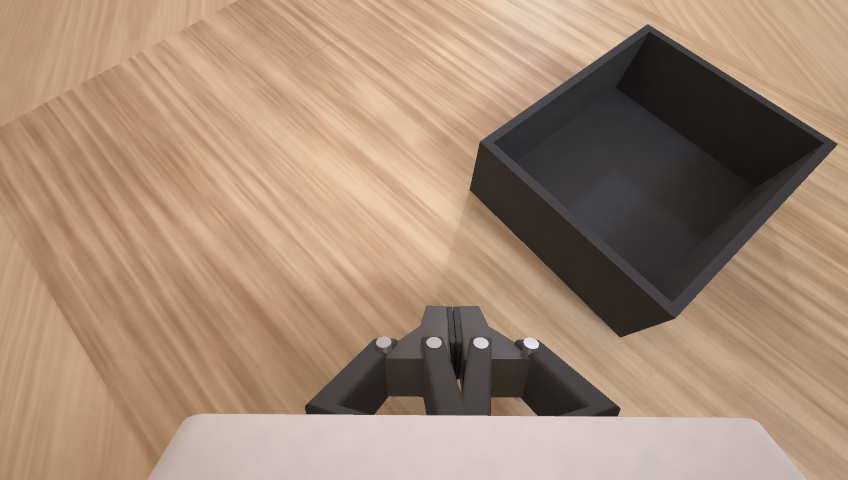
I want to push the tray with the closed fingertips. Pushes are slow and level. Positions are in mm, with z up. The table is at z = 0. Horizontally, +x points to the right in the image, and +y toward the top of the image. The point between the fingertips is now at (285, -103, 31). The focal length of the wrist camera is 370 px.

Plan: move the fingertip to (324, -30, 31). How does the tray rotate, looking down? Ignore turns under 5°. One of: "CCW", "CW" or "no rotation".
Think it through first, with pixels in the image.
The push goes from (451, 324) to (534, 158).
In the image, it goes mostly up.
The center of mass is at (628, 176). Projected to the push's height, it's at (648, 154).
The push's line passes left of the center of mass.
Pushing up, left of the center of mass, turns it clockwise.
Answer: CW
